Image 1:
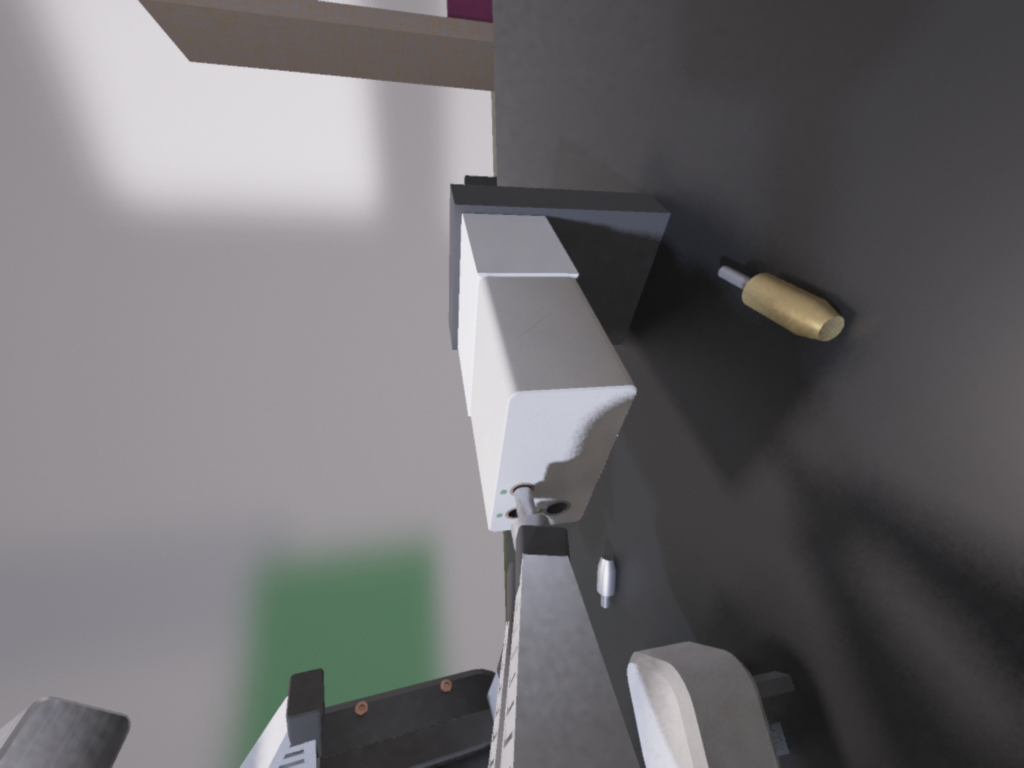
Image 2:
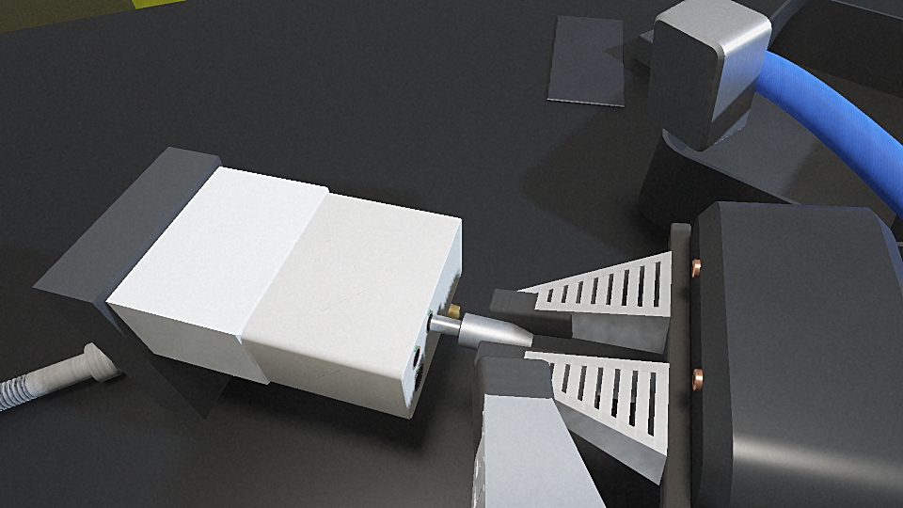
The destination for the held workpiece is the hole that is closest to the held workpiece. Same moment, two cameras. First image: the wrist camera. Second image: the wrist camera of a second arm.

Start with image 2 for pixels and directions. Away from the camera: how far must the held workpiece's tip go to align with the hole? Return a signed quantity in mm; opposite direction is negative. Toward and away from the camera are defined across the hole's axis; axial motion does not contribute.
0
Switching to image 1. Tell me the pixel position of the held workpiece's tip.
(522, 490)
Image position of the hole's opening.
(522, 489)
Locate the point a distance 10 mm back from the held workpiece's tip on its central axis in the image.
(529, 521)
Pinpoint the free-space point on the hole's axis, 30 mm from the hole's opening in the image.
(546, 595)
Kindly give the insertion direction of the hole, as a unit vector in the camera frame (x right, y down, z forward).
[-0.18, -0.69, 0.70]
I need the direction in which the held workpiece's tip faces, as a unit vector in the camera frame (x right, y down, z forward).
[-0.18, -0.69, 0.70]
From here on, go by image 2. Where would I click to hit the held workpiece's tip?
(429, 321)
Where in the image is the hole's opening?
(429, 321)
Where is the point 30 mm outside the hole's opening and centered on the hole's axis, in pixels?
(520, 343)
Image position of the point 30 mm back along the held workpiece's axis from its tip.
(521, 343)
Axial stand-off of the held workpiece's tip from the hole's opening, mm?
0 mm
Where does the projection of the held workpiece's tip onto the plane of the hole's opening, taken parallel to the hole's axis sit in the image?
(429, 321)
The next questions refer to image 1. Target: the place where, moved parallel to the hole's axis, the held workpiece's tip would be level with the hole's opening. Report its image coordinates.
(522, 489)
